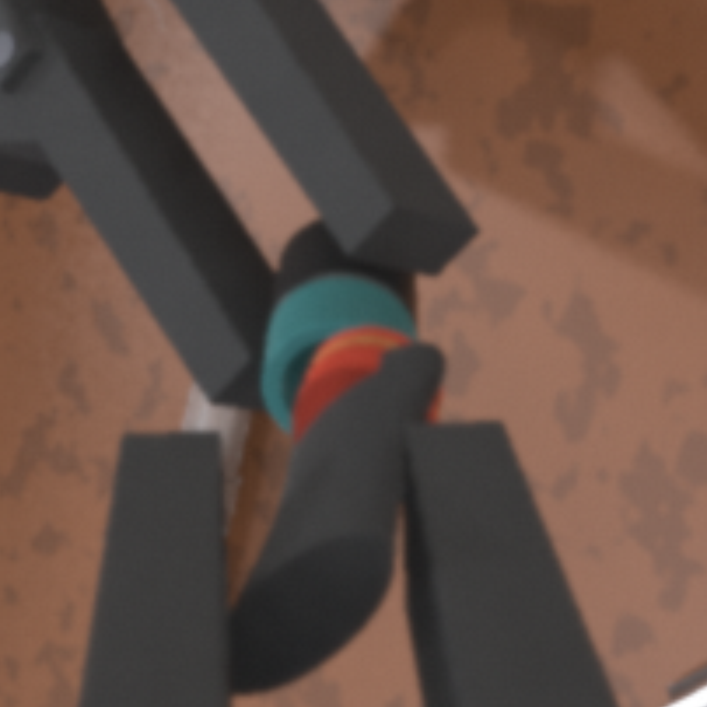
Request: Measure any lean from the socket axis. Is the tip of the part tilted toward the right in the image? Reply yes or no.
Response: yes
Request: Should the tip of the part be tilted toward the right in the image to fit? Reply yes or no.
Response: no
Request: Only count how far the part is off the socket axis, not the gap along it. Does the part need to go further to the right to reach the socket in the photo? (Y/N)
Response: N
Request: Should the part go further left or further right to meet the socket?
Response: left
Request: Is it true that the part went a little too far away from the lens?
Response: No
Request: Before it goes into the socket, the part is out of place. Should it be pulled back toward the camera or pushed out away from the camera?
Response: Pushed out
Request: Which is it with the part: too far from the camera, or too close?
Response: Too close to the camera, 15.2 mm.
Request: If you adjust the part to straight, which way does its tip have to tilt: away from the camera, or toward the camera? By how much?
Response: Toward the camera, 6 degrees
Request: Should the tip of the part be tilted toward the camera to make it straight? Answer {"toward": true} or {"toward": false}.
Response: {"toward": true}
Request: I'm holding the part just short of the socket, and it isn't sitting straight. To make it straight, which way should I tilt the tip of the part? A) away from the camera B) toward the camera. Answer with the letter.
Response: B
